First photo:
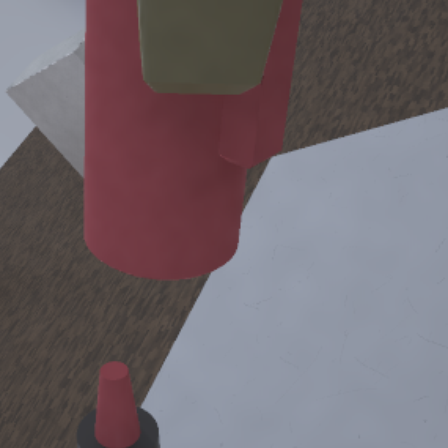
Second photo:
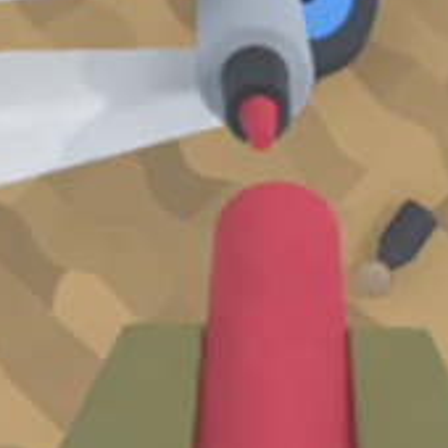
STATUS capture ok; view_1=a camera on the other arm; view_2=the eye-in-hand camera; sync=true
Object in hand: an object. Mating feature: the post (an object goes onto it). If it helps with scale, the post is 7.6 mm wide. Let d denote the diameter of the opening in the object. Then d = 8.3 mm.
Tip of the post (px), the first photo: [114, 370]
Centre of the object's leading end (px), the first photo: [160, 237]
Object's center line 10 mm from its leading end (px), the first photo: [168, 112]
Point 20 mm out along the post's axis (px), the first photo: [100, 132]
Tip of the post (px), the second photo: [261, 140]
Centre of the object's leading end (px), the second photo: [276, 235]
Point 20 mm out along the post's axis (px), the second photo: [271, 245]
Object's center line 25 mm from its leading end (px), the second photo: [274, 428]
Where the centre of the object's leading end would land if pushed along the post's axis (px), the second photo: [270, 178]
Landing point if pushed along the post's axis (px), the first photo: [163, 361]
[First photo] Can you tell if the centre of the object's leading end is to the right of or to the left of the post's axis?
Right
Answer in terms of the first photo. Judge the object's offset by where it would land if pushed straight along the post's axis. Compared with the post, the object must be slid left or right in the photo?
Left
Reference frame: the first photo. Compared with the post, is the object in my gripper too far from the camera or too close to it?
It's too far from the camera.
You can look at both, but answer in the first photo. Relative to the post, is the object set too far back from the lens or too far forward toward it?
Too far back from the lens, 1.0 mm.
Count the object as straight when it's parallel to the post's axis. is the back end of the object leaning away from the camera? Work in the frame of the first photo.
no
